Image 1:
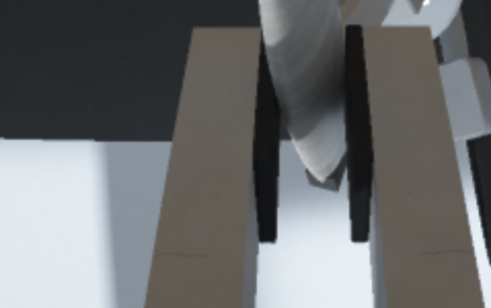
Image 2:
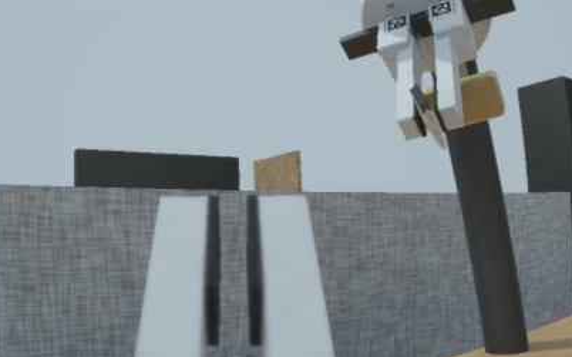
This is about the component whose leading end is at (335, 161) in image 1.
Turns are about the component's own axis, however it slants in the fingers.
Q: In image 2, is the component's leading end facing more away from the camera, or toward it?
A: Toward

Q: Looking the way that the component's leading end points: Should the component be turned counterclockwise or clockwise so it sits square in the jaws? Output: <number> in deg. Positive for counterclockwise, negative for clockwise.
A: 19.0
